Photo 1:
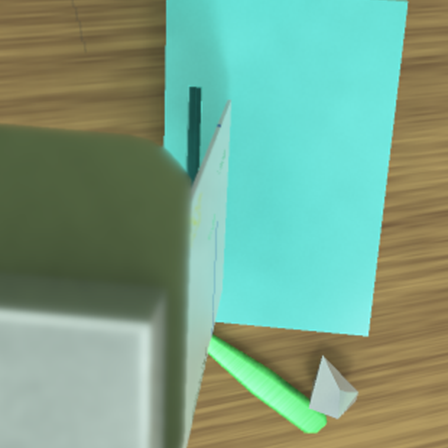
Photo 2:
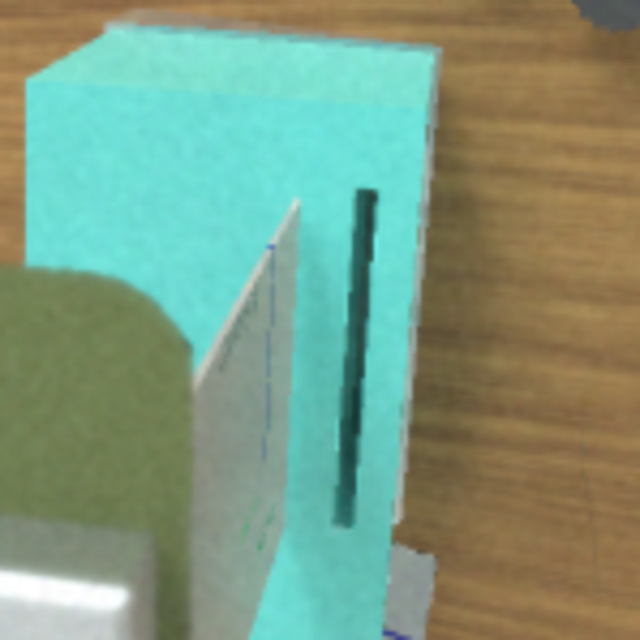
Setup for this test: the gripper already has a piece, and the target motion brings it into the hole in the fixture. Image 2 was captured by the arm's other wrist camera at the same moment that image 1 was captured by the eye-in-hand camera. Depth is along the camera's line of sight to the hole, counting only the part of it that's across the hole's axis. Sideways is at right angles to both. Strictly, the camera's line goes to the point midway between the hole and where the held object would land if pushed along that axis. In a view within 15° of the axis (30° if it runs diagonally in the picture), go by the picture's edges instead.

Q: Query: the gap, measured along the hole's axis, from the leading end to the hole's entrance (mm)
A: 3.8 mm
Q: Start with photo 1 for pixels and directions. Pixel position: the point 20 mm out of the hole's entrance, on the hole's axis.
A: (176, 220)
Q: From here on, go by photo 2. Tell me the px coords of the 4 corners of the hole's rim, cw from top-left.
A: (355, 189), (377, 191), (352, 529), (333, 527)
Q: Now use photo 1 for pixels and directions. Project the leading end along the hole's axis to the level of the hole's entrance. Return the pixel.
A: (227, 192)
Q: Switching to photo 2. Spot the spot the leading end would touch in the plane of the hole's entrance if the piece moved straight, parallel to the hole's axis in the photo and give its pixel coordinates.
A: (292, 361)
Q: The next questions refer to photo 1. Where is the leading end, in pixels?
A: (225, 197)
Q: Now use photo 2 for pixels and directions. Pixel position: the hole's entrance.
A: (354, 368)
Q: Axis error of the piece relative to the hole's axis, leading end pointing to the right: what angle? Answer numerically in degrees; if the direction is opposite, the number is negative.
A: 2
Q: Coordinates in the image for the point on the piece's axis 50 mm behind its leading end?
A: (220, 543)
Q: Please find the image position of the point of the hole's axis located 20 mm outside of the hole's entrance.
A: (343, 425)
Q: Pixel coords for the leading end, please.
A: (289, 371)
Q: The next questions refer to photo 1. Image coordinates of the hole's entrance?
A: (192, 188)
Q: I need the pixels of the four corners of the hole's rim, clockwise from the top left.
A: (189, 86), (201, 87), (195, 281), (183, 280)
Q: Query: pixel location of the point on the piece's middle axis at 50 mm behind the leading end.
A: (197, 296)
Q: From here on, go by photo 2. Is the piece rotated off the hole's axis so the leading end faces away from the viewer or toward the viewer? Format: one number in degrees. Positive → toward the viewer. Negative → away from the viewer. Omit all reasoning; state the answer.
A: 1
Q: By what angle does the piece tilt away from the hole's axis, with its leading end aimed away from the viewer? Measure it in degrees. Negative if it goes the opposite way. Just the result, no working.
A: -1
